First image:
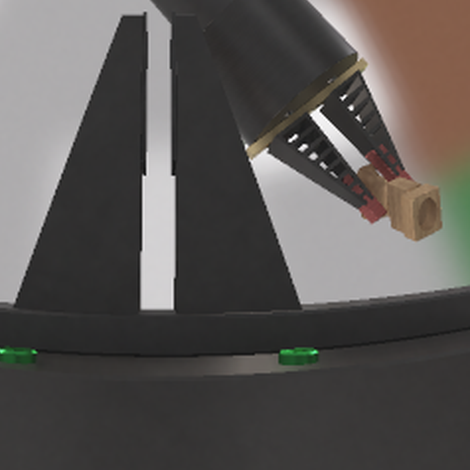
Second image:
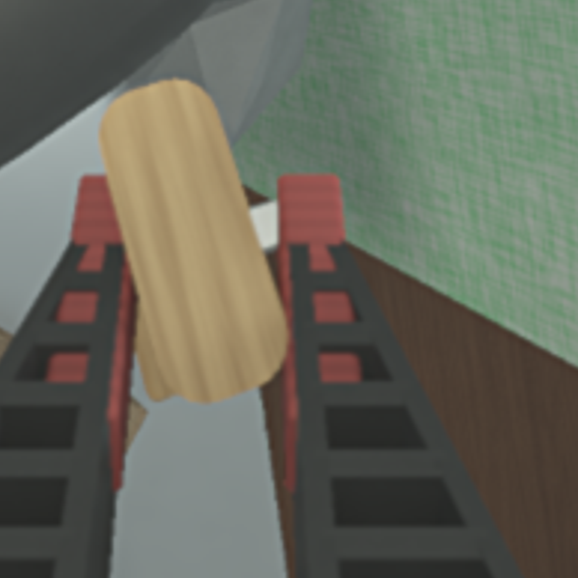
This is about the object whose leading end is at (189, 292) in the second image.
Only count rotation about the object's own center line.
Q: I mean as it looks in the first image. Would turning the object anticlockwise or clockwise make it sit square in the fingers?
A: Anticlockwise
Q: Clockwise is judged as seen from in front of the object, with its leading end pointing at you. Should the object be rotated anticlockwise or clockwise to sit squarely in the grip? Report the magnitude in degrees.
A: Anticlockwise, 18.8 degrees
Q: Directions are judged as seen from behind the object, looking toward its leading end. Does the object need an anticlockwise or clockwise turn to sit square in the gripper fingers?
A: Clockwise
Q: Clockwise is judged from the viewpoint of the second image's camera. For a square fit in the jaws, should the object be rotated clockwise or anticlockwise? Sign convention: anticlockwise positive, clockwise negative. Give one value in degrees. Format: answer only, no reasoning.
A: -18.8
